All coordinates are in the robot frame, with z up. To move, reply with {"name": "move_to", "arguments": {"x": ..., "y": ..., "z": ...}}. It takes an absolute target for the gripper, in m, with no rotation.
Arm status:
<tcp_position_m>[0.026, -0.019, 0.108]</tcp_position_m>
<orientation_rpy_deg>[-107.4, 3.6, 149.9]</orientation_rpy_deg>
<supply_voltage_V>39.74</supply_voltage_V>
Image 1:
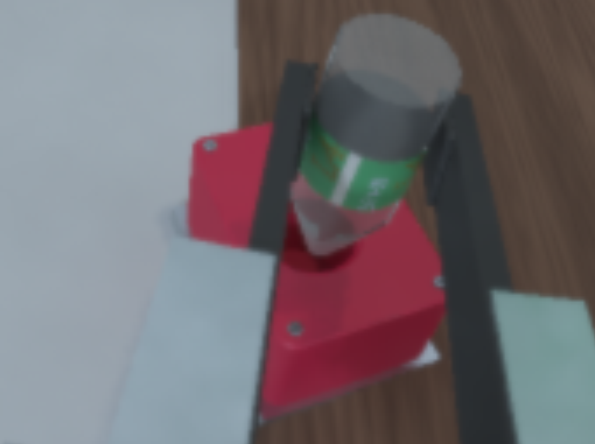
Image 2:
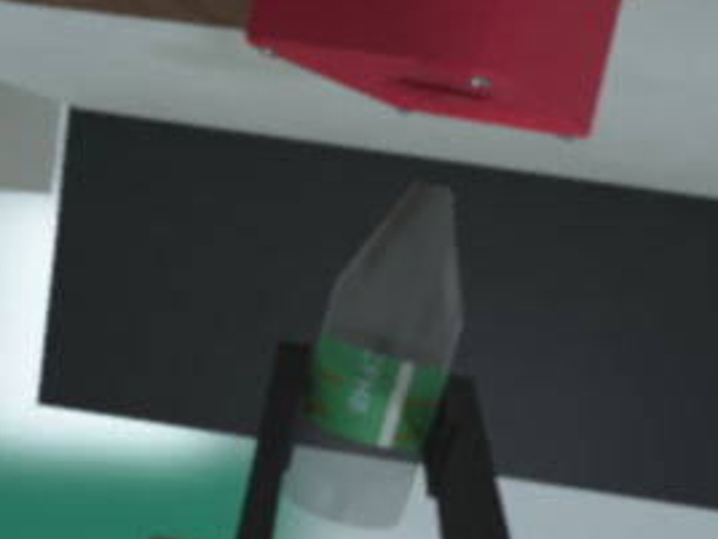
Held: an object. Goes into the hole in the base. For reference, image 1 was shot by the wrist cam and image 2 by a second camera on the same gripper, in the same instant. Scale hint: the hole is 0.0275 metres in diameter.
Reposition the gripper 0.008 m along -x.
{"name": "move_to", "arguments": {"x": 0.018, "y": -0.019, "z": 0.108}}
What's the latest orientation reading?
[-107.4, 3.6, 149.9]
